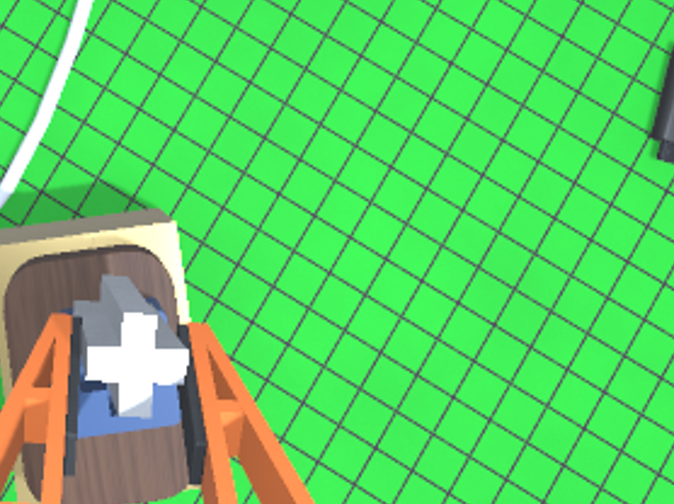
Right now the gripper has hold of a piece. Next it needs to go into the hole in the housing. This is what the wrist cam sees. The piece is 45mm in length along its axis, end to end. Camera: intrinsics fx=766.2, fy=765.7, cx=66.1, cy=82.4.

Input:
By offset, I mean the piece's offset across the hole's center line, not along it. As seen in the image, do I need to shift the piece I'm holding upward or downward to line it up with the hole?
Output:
downward

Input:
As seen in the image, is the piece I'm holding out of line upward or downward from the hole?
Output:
upward

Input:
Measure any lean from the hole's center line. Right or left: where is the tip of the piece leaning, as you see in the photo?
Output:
left

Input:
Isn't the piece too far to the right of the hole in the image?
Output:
No

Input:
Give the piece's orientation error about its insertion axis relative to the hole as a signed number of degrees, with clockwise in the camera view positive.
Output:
11°
